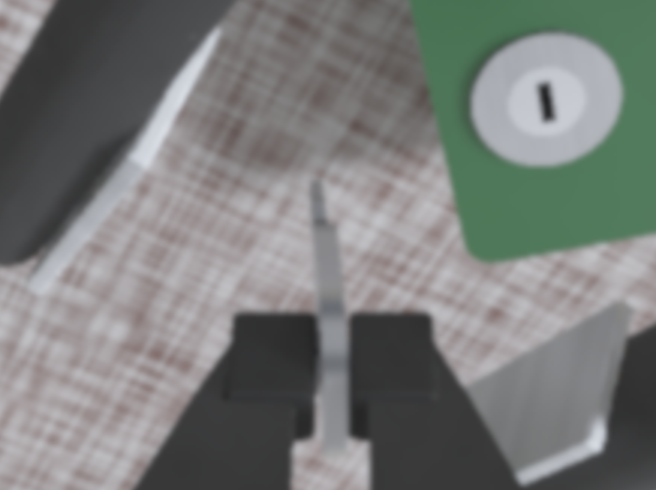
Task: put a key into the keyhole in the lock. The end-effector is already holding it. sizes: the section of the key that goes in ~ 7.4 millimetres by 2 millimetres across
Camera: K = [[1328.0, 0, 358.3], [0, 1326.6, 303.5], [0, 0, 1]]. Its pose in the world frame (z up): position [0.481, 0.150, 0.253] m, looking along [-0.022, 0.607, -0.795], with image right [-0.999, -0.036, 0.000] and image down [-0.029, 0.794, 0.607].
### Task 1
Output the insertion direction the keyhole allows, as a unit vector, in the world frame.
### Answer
[0.00, 0.00, -1.00]
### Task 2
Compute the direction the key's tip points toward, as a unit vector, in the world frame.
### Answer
[0.07, 0.02, -1.00]
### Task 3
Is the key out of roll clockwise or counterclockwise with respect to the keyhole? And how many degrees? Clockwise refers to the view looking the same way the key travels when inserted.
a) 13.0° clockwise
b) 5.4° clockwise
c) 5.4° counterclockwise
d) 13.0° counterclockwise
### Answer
a
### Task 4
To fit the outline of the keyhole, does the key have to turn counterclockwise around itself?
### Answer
yes
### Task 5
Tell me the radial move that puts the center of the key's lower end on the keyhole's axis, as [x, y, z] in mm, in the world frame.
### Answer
[-39.1, 2.1, 0.0]
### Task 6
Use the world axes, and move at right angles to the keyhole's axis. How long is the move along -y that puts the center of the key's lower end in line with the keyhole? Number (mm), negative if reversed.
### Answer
-2
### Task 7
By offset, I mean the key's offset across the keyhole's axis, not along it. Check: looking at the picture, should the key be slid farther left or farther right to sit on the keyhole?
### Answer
Farther right
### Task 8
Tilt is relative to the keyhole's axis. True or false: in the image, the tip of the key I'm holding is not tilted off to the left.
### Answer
False
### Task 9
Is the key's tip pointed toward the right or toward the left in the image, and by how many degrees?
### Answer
Toward the left, 4.2°
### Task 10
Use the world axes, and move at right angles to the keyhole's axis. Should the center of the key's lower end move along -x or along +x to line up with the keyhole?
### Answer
-x
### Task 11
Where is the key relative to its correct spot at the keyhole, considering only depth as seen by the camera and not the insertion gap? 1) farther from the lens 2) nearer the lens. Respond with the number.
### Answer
2
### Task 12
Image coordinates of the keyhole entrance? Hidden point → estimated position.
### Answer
(546, 102)
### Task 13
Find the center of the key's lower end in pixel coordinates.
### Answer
(315, 186)
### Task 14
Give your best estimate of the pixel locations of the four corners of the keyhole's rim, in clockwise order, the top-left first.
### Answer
(535, 83), (550, 80), (556, 120), (542, 123)
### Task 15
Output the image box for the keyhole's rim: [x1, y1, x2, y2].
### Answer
[535, 80, 556, 123]
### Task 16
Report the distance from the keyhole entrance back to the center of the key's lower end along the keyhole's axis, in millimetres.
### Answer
33
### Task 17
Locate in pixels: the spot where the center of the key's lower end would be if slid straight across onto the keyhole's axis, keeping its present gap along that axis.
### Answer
(570, 206)
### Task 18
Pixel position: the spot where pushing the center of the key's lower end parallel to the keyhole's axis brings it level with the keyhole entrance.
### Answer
(320, 83)
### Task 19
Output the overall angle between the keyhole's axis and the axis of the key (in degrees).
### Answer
4.3
